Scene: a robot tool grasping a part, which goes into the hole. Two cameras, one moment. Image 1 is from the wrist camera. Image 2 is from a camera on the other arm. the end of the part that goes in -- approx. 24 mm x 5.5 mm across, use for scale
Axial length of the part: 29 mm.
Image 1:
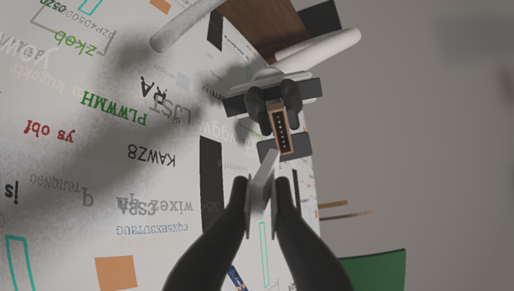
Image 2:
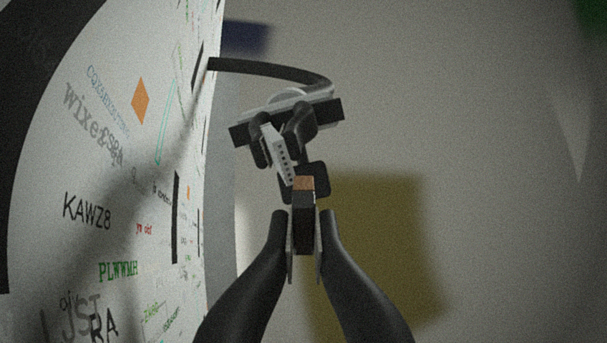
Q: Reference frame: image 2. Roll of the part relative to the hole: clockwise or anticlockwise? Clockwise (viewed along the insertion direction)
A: clockwise
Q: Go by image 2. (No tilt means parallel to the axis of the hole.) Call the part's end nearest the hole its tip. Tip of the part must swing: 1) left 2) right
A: 1
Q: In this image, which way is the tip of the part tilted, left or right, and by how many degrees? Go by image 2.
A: Right, 20 degrees
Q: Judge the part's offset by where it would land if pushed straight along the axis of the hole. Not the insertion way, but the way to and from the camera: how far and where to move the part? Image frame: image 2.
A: 17.1 mm farther from the camera
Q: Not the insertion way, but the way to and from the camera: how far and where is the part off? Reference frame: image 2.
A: 17.1 mm too close to the camera
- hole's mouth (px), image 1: [281, 133]
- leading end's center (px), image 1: [274, 166]
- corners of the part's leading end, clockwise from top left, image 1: [270, 148], [280, 149], [277, 182], [268, 180]
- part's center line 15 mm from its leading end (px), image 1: [266, 183]
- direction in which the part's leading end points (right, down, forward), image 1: [0.35, -0.52, 0.78]
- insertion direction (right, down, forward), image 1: [0.03, -0.47, 0.88]
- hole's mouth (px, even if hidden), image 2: [303, 200]
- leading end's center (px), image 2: [285, 164]
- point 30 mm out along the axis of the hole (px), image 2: [303, 173]
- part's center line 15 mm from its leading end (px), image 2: [277, 152]
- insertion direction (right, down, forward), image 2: [-0.01, 0.45, -0.89]
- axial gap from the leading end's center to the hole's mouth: 3.3 mm
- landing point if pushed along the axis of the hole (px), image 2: [285, 166]
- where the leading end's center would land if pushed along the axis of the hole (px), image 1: [273, 163]
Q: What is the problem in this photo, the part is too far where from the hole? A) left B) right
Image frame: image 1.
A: A
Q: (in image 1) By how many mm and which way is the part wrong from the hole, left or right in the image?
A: 7.0 mm left
